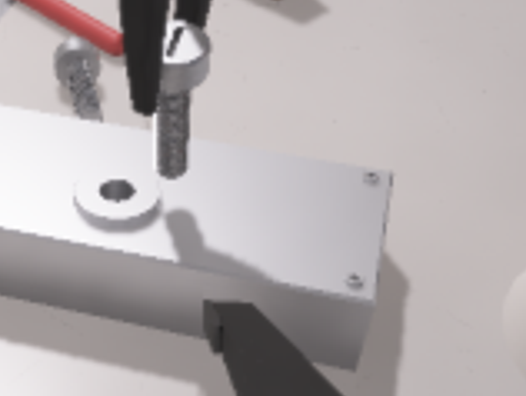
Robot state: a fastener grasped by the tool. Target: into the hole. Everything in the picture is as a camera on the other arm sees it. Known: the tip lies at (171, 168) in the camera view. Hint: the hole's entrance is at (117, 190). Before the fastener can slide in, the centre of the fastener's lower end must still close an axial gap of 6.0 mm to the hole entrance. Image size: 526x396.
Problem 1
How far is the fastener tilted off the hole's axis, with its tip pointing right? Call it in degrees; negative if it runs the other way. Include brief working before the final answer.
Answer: Tip at (171, 168)
30 mm back along its center line: (173, 68)
If it were straight, that would be at (178, 56)
The difference has a component of 5.0 px left
At about 4.64 px/mm, that's 5.0 / 4.64 = 1.1 mm
Its tail end leans asin(1.1 / 30) = 2° that way, so its tip points right
=> 2

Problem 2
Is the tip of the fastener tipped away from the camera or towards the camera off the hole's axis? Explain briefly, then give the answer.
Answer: If it were straight, the fastener would be seen about 53° from end-on
It's seen about 45° from end-on
Its tail end leans 53 - 45 = 8° towards the camera, so its tip points away from the camera
=> Away

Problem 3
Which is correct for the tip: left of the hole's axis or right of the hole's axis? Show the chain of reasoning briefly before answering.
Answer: Tip at (171, 168), hole at (117, 190)
Gap along the axis ≈ 6.0 mm
Pushed straight in, it lands at (170, 188)
Its miss has a component of 52.6 px right
Scale that way ≈ 4.08 px/mm
Offset = 52.6 / 4.08 = 12.9 mm
=> Right

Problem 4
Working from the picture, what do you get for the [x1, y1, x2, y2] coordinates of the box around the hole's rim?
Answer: [98, 179, 135, 202]

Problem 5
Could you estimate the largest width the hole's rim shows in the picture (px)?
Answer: 37

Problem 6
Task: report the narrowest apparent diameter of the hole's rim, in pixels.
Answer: 23

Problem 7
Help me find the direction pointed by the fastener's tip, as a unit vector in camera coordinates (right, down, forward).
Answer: [0.06, 0.58, 0.82]

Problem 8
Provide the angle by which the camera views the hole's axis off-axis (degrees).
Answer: 52
